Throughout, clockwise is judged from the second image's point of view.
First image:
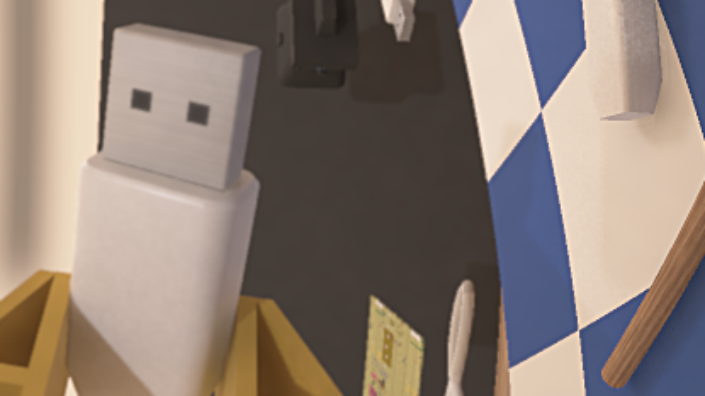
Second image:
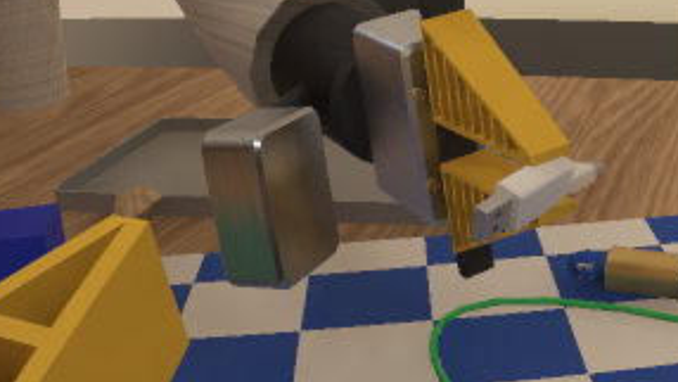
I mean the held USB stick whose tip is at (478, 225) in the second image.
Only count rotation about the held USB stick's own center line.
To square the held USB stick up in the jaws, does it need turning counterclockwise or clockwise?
Counterclockwise
